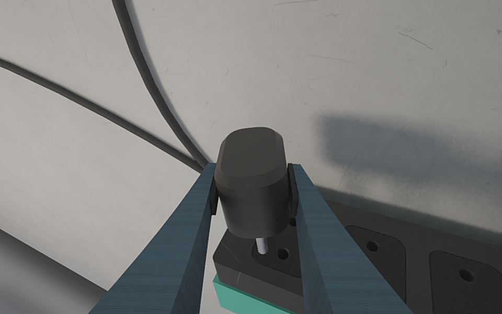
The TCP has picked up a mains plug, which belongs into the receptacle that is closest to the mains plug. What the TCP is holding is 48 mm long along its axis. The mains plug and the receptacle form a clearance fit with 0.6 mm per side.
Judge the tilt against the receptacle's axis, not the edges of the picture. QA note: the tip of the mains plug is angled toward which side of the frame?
Right
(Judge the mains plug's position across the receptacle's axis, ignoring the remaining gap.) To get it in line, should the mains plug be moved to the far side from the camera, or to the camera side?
To the far side from the camera, 3.9 mm.
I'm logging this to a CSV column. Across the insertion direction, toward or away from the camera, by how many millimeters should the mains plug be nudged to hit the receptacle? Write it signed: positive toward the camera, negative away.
-3.9
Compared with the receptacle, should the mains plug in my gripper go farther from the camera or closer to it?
It should go farther from the camera.
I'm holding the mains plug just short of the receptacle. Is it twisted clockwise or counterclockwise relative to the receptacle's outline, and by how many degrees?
Counterclockwise, 21 degrees.
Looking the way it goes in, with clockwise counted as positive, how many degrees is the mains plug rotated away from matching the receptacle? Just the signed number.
-21
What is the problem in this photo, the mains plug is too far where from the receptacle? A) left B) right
A
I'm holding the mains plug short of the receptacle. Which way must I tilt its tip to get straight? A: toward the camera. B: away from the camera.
B
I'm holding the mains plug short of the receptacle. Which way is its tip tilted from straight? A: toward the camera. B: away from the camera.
A
